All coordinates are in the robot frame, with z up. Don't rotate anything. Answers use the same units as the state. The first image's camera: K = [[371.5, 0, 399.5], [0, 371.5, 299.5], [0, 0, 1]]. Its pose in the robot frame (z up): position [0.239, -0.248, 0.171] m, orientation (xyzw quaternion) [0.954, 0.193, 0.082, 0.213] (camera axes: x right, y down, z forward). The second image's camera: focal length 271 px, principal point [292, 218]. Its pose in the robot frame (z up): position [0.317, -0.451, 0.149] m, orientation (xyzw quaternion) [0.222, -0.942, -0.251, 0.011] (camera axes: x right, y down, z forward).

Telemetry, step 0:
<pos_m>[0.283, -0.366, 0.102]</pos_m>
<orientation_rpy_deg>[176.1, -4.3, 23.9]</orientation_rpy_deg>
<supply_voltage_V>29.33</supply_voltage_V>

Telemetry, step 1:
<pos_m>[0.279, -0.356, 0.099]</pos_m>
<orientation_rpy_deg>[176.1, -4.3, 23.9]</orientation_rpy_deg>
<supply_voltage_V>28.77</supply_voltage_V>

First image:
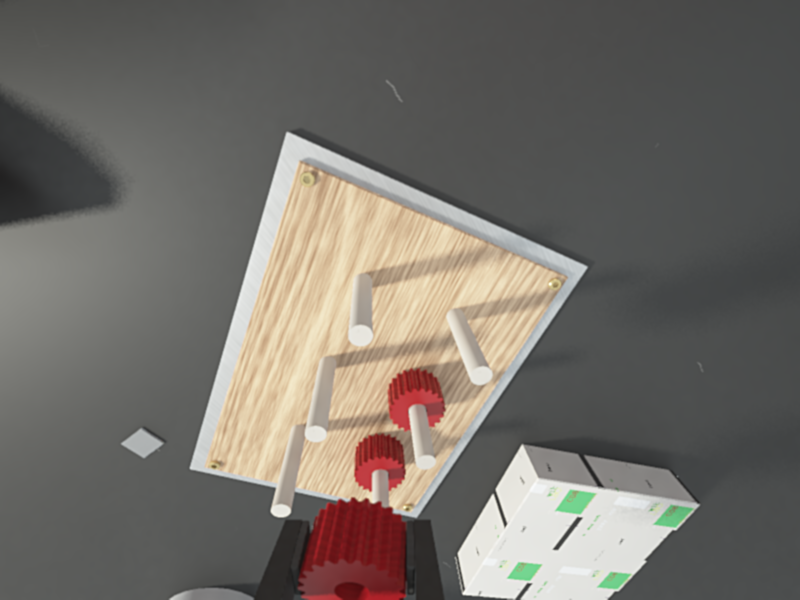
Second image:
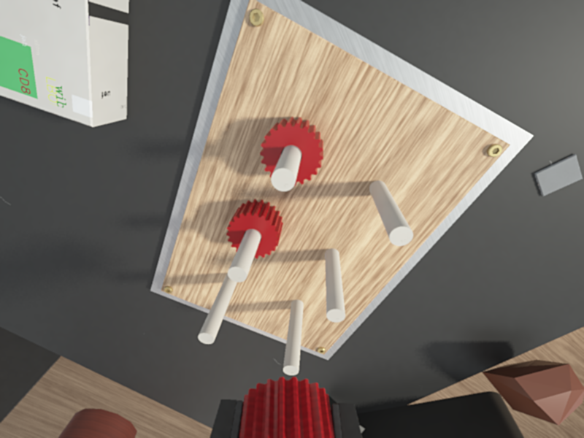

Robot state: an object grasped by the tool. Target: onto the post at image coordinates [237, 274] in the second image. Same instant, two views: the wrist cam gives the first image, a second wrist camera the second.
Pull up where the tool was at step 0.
[0.283, -0.366, 0.102]

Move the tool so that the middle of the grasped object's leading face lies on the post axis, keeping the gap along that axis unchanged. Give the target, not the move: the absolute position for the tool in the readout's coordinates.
[0.312, -0.364, 0.099]
